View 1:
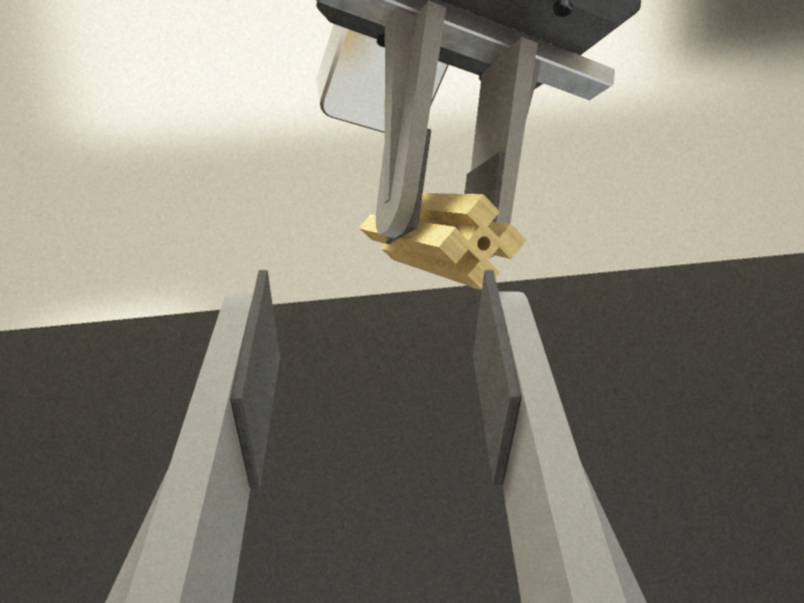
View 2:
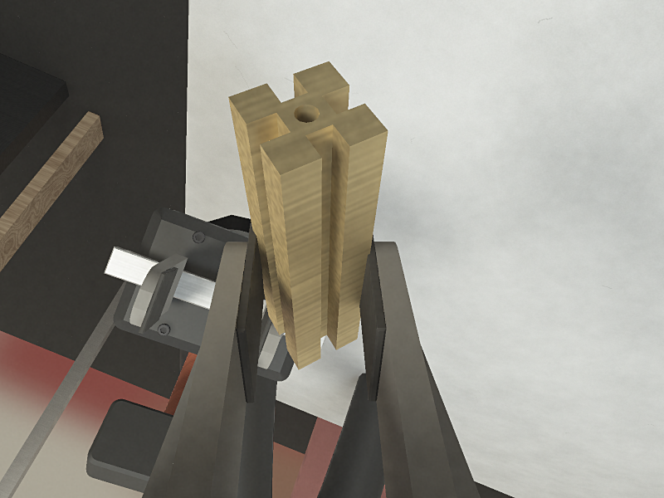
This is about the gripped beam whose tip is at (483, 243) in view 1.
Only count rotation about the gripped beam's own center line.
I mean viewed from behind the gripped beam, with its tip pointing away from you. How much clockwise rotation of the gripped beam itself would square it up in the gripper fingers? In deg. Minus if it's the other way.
28
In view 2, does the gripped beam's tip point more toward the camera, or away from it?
away
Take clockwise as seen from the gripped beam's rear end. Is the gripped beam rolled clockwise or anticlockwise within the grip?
anticlockwise
